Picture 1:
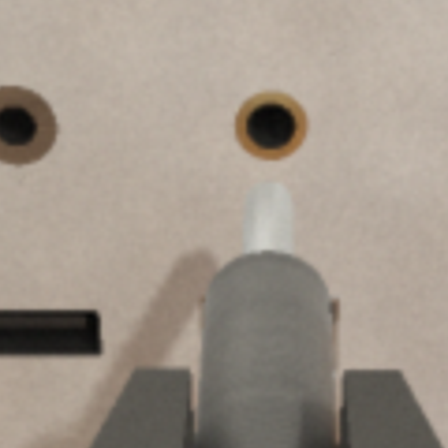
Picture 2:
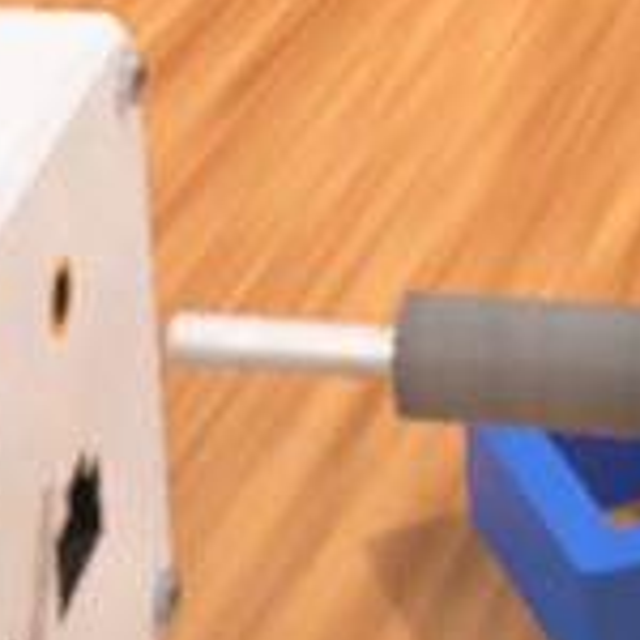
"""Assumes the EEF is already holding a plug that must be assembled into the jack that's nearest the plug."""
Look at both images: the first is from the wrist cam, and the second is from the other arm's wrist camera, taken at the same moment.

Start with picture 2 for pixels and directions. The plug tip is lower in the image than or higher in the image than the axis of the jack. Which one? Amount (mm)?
lower, 2.5 mm

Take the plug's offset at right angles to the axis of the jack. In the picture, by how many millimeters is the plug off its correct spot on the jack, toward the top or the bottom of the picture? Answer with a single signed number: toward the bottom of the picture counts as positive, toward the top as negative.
+2.5 mm

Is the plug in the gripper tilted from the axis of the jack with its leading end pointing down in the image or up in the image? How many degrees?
0 degrees

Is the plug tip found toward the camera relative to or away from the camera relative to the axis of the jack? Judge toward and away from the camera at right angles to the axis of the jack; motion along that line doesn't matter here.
away

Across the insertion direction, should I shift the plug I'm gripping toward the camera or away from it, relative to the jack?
I should shift it toward the camera.
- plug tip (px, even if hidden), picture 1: x=268, y=199
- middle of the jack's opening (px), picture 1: x=271, y=126
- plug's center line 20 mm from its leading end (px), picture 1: x=267, y=321
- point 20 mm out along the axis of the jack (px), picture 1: x=270, y=232
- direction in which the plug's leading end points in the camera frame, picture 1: [0.03, -0.59, 0.81]
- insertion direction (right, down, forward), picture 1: [0.03, -0.59, 0.81]
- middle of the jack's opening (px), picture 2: x=60, y=296
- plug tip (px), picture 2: x=171, y=338
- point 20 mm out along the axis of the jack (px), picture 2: x=316, y=313
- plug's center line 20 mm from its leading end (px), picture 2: x=430, y=356
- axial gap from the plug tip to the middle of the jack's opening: 8.6 mm
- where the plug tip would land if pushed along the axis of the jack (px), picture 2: x=62, y=331
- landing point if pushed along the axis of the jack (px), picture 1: x=268, y=156

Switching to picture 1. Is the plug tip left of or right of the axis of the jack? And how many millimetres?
left, 0.2 mm
